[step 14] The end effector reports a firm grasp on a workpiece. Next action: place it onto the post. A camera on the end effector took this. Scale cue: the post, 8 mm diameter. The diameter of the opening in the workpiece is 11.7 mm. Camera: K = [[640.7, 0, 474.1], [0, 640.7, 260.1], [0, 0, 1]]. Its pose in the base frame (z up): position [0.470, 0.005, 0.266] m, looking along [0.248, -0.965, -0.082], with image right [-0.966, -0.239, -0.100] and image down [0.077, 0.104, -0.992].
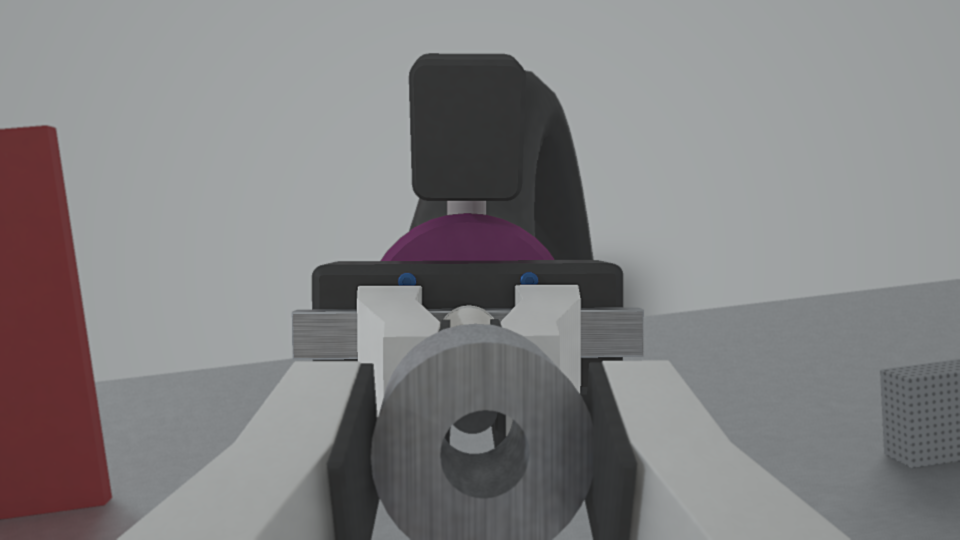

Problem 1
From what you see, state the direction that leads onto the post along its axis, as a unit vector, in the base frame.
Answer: [0.26, -0.96, -0.03]

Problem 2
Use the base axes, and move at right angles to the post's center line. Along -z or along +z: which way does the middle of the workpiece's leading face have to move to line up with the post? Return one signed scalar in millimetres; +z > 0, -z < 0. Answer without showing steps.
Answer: 1.0

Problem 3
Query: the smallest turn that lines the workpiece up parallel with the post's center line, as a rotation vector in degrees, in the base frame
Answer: [0, 0, -3]

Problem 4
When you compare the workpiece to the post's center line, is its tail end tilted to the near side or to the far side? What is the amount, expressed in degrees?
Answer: 0°

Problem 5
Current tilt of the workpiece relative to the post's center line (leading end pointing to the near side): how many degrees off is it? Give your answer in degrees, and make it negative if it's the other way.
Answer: 0

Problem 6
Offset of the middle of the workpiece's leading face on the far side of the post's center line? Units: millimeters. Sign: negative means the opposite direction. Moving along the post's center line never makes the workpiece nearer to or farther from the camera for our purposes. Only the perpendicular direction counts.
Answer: 1.0

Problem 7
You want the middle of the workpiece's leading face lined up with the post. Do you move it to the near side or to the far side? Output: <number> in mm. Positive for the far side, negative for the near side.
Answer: -1.0

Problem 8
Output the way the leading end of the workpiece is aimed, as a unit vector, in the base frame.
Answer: [0.31, -0.95, -0.03]

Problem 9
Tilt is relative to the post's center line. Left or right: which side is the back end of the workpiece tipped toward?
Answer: Right

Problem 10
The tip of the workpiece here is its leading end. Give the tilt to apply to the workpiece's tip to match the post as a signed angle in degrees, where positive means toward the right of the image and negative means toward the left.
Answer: +3°
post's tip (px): [472, 409]
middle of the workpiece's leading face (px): [475, 416]
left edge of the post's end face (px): [447, 410]
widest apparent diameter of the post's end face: 51 px
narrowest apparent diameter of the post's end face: 49 px
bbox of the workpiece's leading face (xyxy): [381, 324, 567, 508]
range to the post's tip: 10.3 cm
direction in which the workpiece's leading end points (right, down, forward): [-0.07, -0.05, 1.00]

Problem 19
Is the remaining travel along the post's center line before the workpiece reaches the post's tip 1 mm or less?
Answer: yes
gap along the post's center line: 0.9 mm
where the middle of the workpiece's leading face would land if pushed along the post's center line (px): [475, 415]
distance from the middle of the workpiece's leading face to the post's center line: 1.0 mm
